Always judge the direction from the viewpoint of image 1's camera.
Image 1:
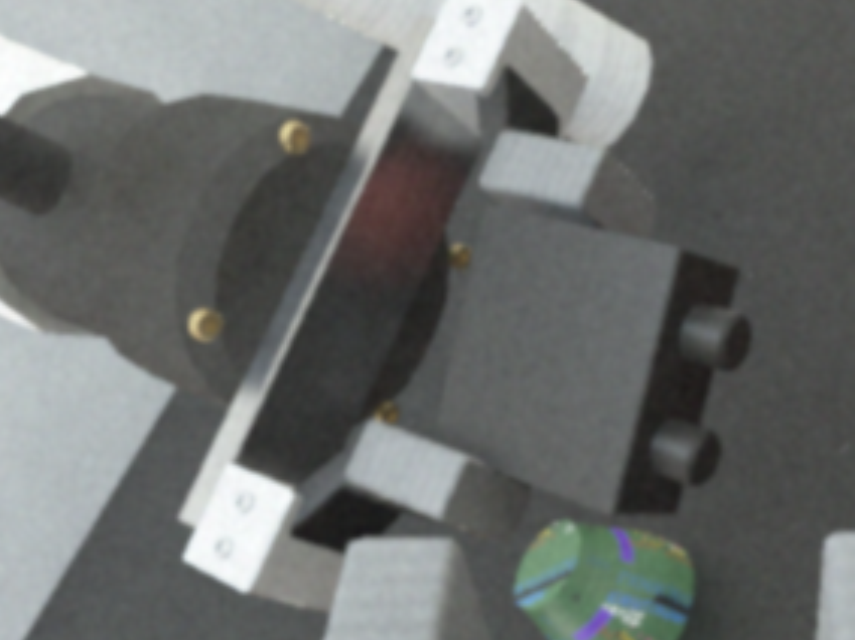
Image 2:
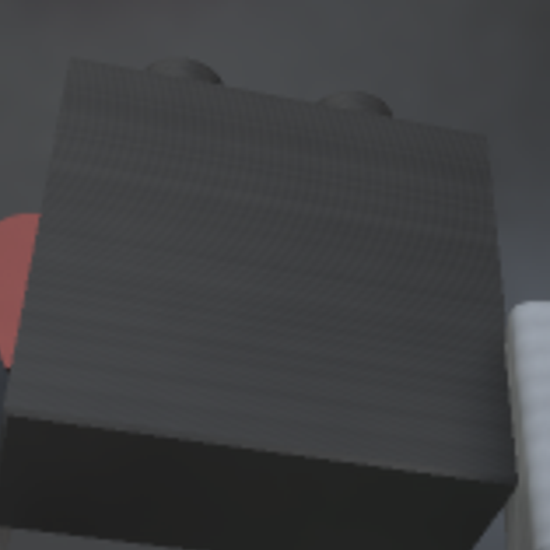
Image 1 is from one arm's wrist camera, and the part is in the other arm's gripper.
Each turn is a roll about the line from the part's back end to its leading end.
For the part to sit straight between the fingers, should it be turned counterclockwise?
No

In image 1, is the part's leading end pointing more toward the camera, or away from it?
Toward

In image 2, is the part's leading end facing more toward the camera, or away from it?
Away
